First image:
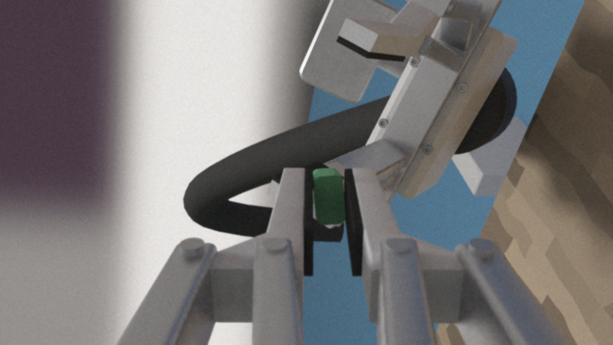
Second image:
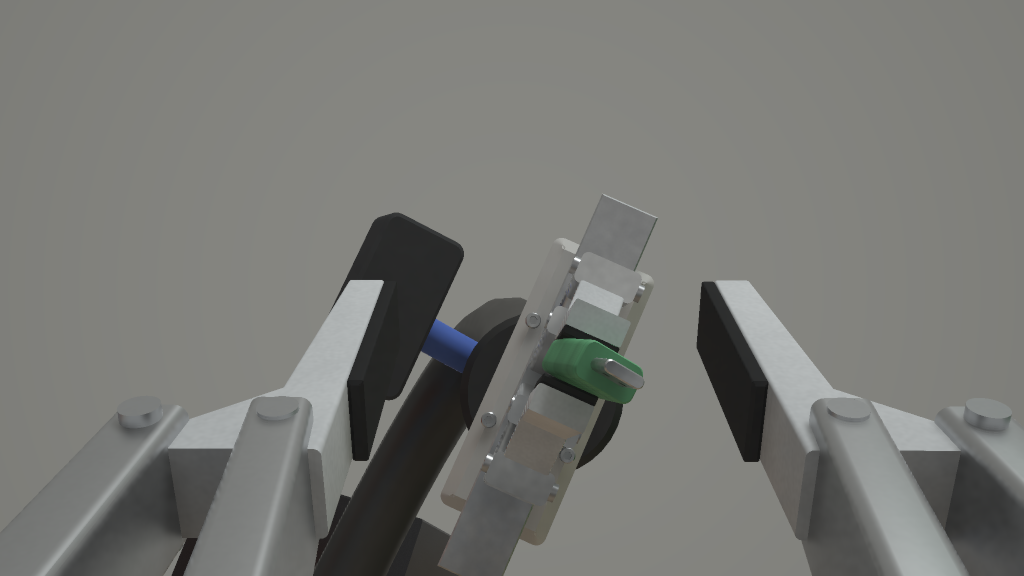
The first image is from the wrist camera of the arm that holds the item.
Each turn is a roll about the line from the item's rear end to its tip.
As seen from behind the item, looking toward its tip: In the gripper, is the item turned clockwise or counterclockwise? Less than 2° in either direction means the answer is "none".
Counterclockwise
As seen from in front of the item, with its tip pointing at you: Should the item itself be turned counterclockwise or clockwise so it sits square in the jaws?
Counterclockwise
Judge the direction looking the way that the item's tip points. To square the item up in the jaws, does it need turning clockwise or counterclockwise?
Clockwise
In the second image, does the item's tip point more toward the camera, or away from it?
Toward
